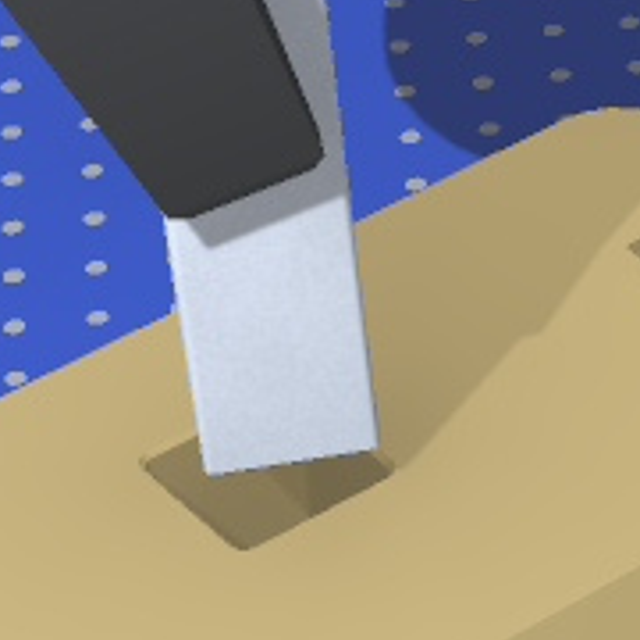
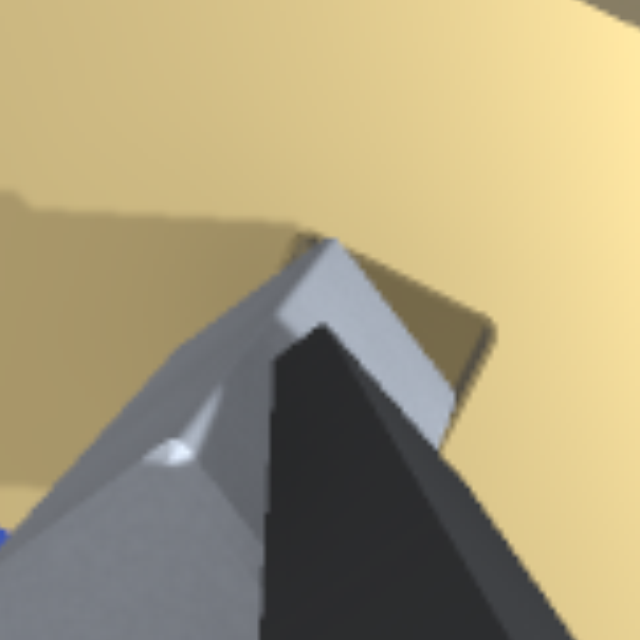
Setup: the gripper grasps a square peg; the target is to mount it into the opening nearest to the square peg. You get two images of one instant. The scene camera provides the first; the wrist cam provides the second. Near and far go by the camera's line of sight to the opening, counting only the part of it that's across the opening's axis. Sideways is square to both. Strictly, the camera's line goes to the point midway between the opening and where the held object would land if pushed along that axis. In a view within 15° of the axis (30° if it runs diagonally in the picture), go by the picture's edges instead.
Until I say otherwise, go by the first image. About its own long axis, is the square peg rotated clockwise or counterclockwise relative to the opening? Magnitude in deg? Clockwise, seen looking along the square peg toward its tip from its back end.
27 deg clockwise
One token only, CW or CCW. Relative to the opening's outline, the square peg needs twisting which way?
CCW
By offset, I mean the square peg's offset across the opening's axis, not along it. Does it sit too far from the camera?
Yes.
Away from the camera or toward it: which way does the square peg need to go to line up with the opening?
toward
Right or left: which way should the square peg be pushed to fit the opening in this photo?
It should be pushed to the left.
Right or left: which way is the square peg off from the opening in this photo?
It's off to the right.
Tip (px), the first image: (284, 415)
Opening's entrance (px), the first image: (267, 464)
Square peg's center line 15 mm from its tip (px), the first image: (267, 298)
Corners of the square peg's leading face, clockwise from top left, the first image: (198, 380), (351, 356), (372, 452), (215, 477)
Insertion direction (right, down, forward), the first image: [0.00, 0.76, 0.65]
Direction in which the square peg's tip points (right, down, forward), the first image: [0.00, 0.76, 0.65]
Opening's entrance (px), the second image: (352, 374)
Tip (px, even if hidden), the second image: (315, 373)
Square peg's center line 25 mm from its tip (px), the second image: (268, 449)
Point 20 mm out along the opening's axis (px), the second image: (320, 432)
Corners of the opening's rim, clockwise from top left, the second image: (301, 233), (495, 327), (403, 513), (213, 419)
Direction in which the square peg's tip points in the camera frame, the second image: [0.13, -0.17, 0.98]
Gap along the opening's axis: 5 mm
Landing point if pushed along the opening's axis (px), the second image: (323, 360)
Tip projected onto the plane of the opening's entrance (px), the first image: (289, 452)
